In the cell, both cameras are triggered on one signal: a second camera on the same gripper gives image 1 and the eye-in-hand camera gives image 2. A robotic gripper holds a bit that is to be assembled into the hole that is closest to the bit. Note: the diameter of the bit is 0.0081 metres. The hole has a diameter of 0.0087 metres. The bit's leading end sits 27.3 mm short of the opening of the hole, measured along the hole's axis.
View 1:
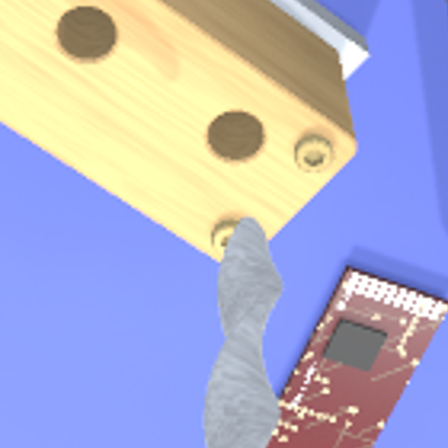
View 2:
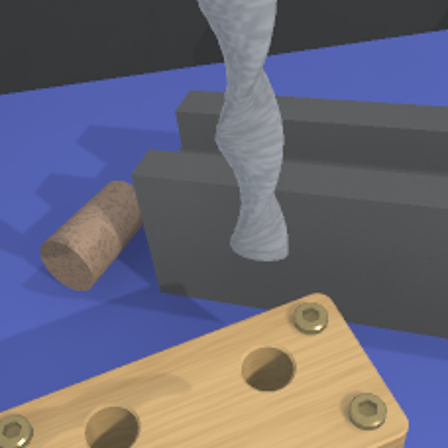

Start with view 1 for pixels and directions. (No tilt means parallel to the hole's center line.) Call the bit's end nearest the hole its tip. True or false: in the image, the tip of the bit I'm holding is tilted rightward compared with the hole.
True

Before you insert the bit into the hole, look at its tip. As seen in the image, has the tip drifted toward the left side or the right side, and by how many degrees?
The right side, 4 degrees

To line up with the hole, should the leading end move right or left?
Left

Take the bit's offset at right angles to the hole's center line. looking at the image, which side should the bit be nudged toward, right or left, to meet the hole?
left

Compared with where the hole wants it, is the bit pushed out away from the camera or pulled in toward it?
Pulled in
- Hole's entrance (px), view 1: (236, 137)
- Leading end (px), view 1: (253, 241)
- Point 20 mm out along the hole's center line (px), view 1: (237, 217)
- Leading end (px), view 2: (259, 250)
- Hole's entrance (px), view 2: (267, 367)
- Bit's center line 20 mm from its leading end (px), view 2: (250, 150)
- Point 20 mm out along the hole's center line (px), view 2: (264, 294)
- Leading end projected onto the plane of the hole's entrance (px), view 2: (264, 354)
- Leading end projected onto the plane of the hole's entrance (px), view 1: (249, 128)
